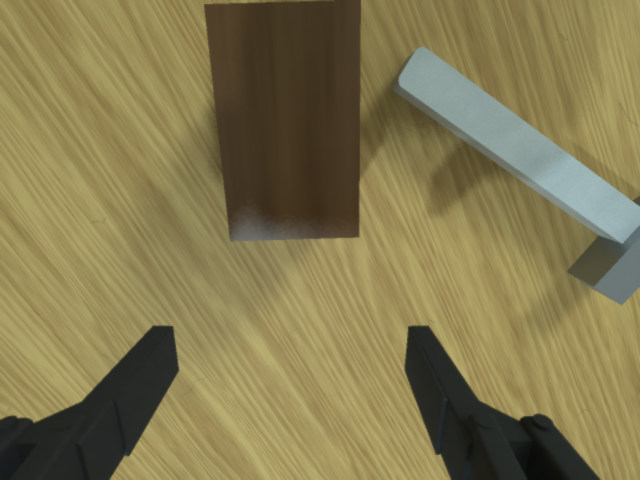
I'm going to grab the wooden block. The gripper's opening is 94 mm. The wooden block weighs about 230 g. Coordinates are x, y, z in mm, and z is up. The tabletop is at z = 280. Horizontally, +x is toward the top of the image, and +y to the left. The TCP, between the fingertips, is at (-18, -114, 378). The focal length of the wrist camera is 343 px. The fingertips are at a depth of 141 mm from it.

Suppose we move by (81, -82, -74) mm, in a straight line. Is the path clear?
No

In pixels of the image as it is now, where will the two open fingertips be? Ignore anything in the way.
(361, 139) and (531, 140)

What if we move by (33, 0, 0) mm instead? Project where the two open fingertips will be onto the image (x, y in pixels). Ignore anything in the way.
(165, 272) and (412, 273)

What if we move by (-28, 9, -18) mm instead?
(178, 376) and (373, 376)
